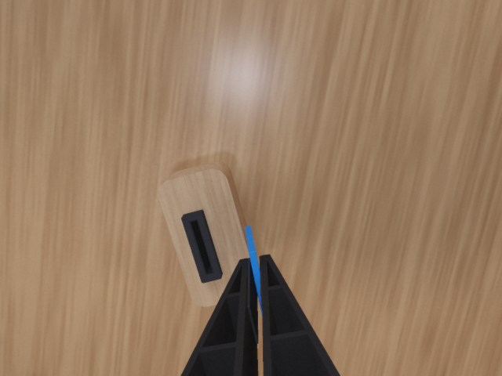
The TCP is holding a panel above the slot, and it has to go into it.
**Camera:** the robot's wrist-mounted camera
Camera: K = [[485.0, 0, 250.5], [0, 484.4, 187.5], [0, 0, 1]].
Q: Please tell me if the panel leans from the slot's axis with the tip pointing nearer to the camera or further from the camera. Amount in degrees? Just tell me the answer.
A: further, 6°
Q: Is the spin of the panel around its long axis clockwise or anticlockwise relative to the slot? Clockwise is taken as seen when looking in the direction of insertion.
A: clockwise
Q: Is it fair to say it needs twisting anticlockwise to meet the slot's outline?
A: Yes
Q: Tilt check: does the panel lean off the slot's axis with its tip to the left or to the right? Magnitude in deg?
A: left, 3°
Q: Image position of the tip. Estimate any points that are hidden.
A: [253, 253]
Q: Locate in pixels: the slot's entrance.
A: [201, 248]
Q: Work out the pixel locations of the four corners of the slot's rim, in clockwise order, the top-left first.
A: [190, 222], [196, 220], [213, 273], [206, 275]
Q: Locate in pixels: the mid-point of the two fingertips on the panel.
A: [258, 273]
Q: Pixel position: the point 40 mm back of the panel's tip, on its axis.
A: [258, 280]
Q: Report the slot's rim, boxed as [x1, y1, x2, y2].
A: [190, 220, 213, 275]
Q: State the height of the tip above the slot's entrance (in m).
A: 0.0022 m
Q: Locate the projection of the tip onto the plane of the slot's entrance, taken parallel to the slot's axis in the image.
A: [253, 251]
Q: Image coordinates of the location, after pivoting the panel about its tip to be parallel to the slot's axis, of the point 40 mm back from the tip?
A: [250, 289]
